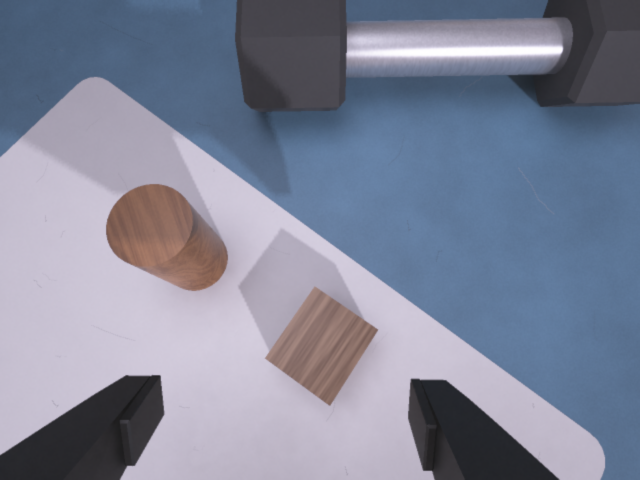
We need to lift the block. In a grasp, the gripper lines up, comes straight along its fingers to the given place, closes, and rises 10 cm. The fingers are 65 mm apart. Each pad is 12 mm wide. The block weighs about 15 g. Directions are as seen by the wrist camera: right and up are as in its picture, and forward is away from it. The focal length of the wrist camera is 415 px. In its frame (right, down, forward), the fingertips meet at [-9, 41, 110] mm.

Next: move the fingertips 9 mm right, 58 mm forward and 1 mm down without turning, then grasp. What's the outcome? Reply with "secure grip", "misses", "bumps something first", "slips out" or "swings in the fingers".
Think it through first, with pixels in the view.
Open fingertips: [240, 344] and [401, 347]
Their height above the table: 17 mm
Way in: clear.
The fingers overlap it by 12 mm from their tips.
Width at the pads: 42 mm
Once gripped, the pads press on it about 5° from head-on.
Weight: about 15 g
Center of mass: [322, 344]
The pads can hold that.
Answer: secure grip
